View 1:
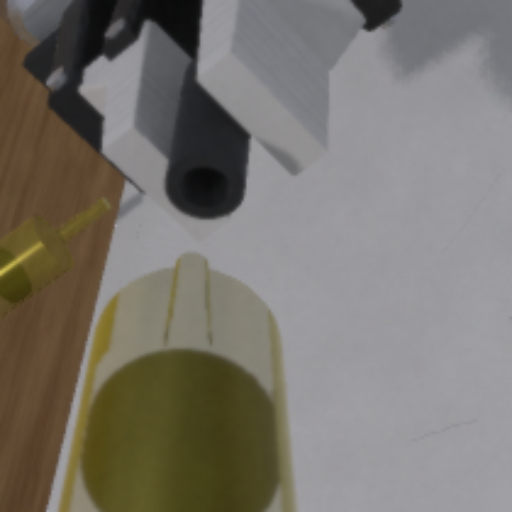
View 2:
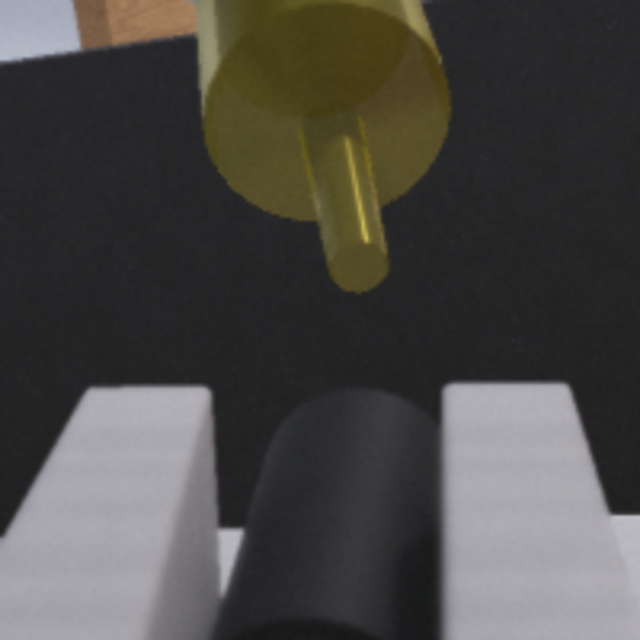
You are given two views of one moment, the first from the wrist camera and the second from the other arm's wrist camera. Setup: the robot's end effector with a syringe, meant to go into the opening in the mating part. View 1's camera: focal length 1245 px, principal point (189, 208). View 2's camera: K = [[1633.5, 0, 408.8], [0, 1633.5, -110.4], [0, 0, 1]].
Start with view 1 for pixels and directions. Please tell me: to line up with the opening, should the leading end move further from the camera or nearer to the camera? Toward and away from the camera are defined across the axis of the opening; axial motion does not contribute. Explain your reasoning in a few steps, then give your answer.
View 1: leading end at (192, 267), opening at (204, 187)
View 2: leading end at (359, 267), opening at (363, 478)
Let g be the gap along the axis, d the offset away from view 1's camera, and s the offset to the right in view 1
s ≈ -0.2 mm
In view 1 it looks 10.8 mm out along the axis: 0.6 g + 0.8 d = 10.8
In view 2 it looks 14.7 mm out along the axis: 0.55 g - 0.42 d - 0.72 s = 14.7
Solving: g = 23.4 mm, d = -4.0 mm
Answer: further
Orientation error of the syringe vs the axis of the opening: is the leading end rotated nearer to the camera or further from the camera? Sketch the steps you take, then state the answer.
If it were straight, the syringe would be seen about 41° from end-on
It's seen about 25° from end-on
Its rear end leans 41 - 25 = 16° nearer to the camera, so its leading end points further from the camera
Answer: further
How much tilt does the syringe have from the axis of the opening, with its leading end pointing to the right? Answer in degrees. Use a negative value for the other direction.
-2
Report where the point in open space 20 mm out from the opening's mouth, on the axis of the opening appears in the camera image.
(192, 274)
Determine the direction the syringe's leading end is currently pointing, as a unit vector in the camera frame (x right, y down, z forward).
[0.03, -0.38, 0.92]
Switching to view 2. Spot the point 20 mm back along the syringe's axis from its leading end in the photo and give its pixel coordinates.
(331, 134)
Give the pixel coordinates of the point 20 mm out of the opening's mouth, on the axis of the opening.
(393, 323)
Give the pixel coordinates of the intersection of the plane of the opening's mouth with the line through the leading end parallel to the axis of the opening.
(315, 435)
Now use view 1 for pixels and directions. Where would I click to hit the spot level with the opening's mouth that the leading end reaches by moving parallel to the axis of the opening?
(206, 165)
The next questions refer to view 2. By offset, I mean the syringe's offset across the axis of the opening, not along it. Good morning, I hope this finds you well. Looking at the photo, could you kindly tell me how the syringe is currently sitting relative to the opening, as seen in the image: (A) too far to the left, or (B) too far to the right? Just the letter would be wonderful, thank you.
A
